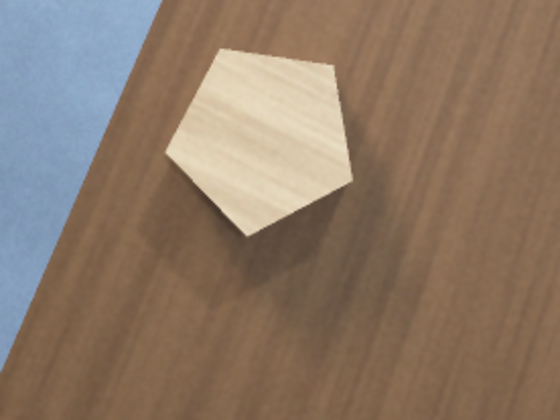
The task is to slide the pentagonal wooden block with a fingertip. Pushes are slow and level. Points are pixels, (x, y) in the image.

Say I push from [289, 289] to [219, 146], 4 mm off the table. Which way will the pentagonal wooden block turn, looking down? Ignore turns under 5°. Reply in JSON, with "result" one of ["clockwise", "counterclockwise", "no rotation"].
{"result": "clockwise"}

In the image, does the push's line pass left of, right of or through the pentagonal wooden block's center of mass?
Left of it

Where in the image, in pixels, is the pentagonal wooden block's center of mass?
[267, 136]

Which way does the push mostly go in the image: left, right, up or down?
up
